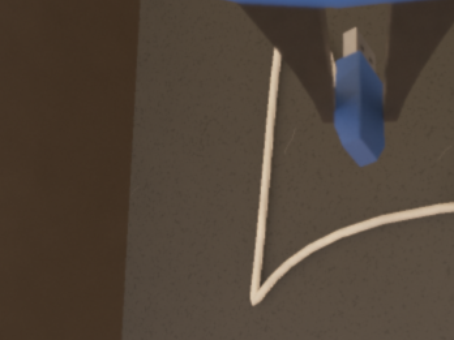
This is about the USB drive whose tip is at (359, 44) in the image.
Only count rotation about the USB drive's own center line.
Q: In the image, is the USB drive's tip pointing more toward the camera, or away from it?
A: away
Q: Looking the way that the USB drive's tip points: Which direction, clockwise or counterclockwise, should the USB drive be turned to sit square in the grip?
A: clockwise
